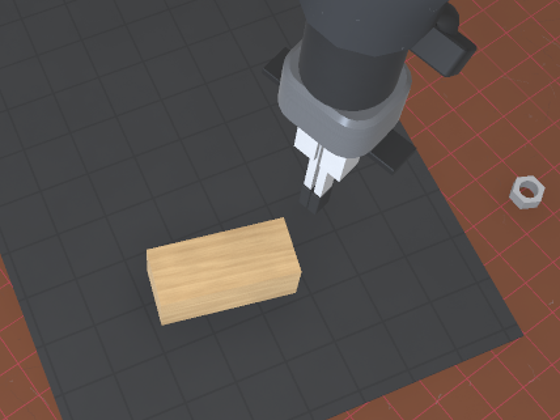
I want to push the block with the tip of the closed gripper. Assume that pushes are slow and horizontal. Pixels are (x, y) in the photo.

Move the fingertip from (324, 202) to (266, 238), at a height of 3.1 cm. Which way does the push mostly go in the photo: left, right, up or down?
left

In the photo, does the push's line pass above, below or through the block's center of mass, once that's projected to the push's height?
Through it

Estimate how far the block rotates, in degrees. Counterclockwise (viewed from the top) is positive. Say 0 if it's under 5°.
0
